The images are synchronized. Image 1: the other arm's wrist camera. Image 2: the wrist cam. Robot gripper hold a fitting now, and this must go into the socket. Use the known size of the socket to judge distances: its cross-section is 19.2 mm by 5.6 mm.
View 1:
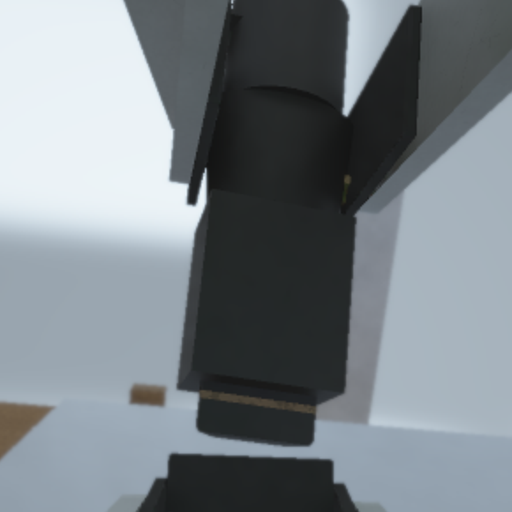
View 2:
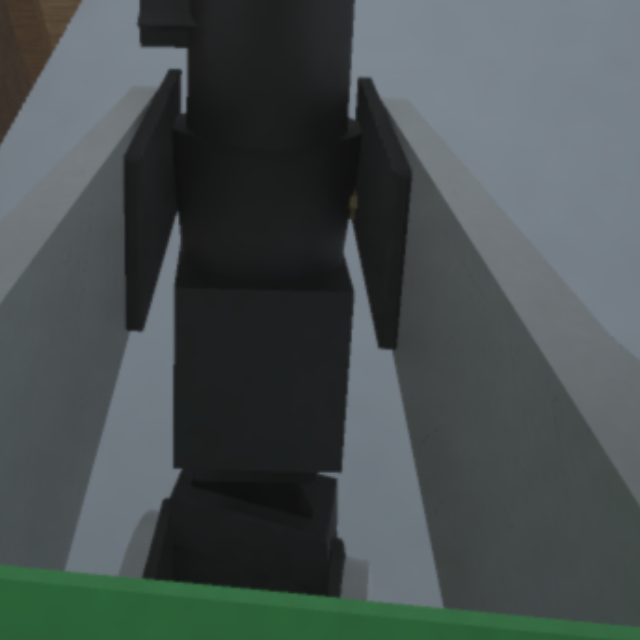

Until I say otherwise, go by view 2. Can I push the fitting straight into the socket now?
Not yet. Tilt the fitting's tail end 3° left, pivoting on its leading end. Turn it 17° clockwise, as seen from its tail end. Then slide it straight in.
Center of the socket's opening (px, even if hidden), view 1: (250, 460)
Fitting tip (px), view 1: (251, 440)
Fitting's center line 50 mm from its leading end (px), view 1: (278, 149)
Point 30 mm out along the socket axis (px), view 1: (257, 277)
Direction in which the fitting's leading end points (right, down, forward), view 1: [-0.11, 0.98, -0.18]
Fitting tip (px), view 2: (254, 467)
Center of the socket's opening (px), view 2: (254, 485)
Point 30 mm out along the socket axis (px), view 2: (249, 309)
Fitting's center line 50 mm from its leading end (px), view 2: (265, 164)
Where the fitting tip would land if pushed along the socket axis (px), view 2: (254, 484)
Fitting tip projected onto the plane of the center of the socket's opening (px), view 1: (250, 460)

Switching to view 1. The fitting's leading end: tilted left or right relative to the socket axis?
Left

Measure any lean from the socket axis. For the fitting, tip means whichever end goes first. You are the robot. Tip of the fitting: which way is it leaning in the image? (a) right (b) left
b
